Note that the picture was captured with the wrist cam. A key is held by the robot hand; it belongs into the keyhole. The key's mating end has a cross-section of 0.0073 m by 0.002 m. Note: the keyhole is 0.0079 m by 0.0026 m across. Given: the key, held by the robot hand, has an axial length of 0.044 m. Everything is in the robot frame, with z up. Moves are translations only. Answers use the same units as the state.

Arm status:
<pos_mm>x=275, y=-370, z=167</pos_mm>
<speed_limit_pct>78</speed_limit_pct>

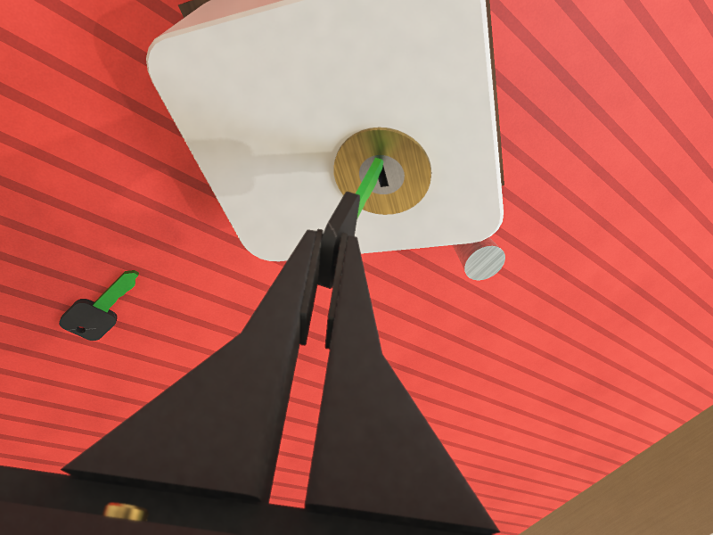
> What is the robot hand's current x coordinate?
275 mm
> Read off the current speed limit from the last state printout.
78%
